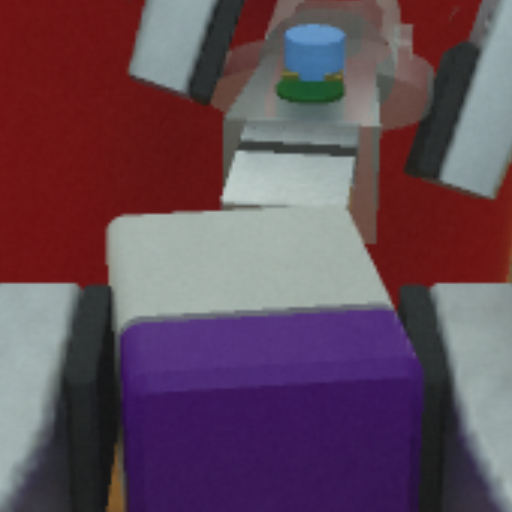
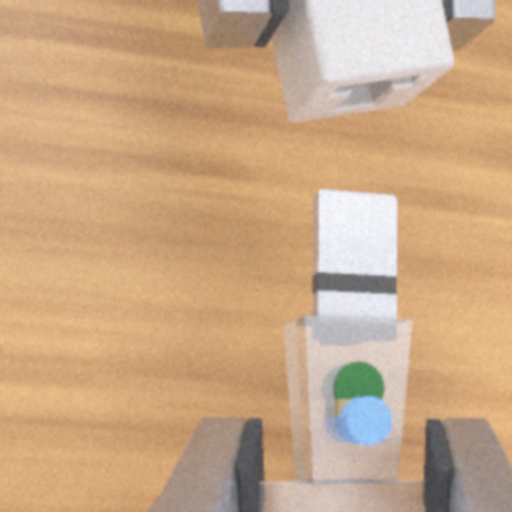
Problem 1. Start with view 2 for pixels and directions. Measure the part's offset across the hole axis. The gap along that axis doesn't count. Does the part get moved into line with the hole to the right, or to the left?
right
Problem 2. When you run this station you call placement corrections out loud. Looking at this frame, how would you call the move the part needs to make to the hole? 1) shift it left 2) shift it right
2
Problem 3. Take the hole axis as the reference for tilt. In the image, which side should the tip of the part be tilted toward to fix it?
Left
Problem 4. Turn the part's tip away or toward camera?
toward
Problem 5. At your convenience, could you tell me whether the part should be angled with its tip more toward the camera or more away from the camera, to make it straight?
Toward
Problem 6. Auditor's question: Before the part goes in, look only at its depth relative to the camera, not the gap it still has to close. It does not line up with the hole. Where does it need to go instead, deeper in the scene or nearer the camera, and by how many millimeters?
Deeper in the scene, 1.1 mm
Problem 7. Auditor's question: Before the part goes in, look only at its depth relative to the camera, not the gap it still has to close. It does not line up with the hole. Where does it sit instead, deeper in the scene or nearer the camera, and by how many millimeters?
Nearer the camera, 1.1 mm
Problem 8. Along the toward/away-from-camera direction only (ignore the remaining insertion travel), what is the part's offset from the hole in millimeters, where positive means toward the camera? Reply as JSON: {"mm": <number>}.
{"mm": 1.1}
